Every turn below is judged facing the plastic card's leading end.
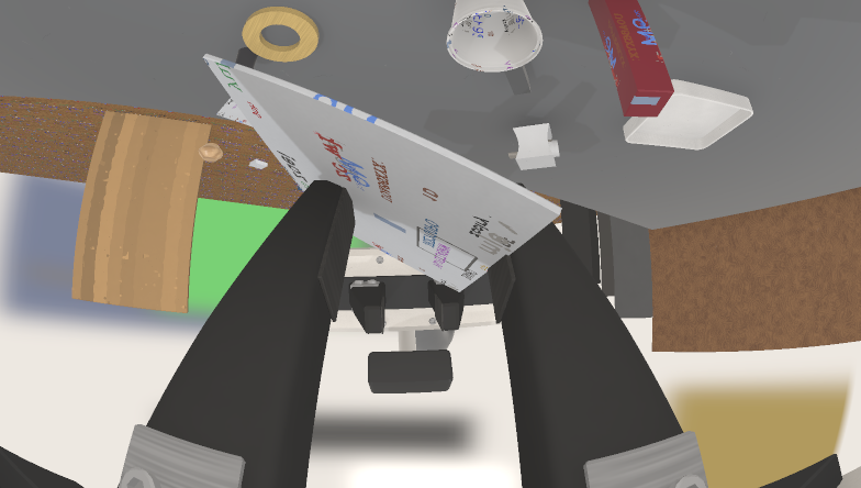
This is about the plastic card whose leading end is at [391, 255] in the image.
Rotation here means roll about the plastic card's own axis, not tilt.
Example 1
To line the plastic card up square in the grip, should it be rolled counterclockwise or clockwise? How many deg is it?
28° clockwise
